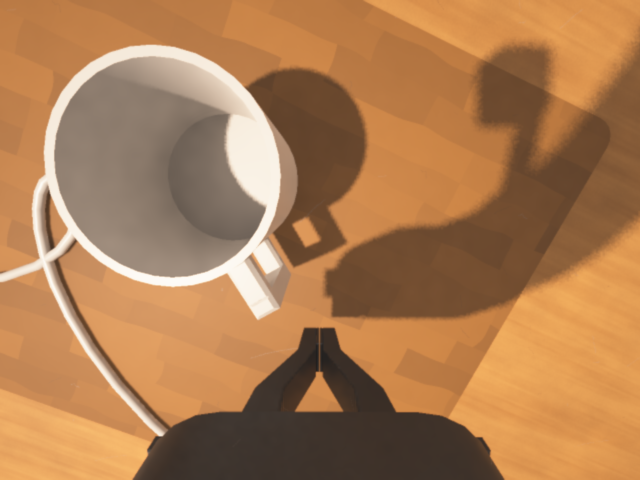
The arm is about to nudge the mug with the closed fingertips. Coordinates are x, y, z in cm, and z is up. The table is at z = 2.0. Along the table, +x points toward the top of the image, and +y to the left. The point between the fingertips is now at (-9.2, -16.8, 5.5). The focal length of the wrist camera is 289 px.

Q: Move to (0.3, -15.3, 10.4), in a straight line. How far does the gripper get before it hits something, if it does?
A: About 5.0 cm
